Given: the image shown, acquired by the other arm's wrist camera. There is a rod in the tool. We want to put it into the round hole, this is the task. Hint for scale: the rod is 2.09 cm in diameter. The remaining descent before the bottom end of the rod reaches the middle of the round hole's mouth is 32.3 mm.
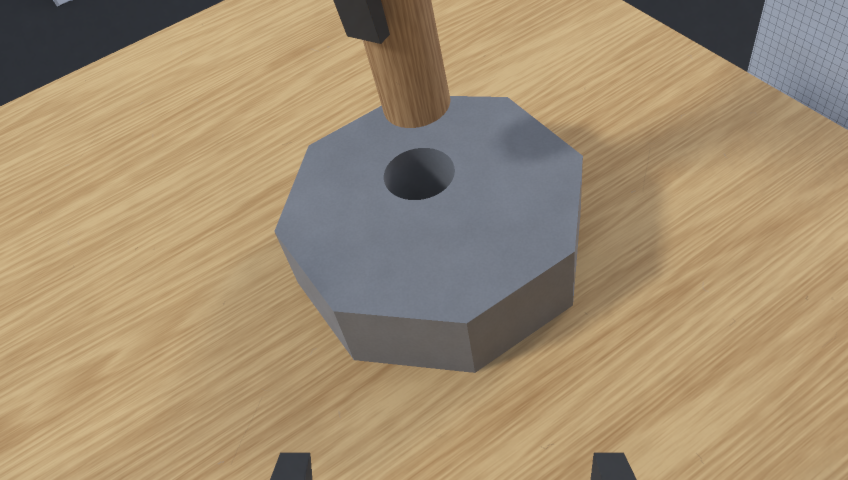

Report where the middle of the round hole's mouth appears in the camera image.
x=419, y=173
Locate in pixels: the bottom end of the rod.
x=416, y=104
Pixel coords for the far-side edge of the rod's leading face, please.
x=412, y=82
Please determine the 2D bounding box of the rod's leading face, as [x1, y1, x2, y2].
[383, 81, 450, 128]
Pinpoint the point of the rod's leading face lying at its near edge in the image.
x=421, y=126
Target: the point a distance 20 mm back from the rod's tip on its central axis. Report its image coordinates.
x=404, y=51
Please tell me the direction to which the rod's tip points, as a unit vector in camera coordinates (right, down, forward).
[0.17, 0.61, 0.77]
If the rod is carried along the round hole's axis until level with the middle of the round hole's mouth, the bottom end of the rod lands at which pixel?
x=430, y=176
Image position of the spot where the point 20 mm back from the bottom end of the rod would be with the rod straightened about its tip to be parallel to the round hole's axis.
x=406, y=50
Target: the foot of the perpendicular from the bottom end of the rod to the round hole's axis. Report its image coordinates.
x=404, y=101
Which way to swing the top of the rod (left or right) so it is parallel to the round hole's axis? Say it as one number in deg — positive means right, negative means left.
2
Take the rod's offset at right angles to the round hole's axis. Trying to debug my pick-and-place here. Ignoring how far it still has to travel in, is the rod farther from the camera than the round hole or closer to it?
Closer
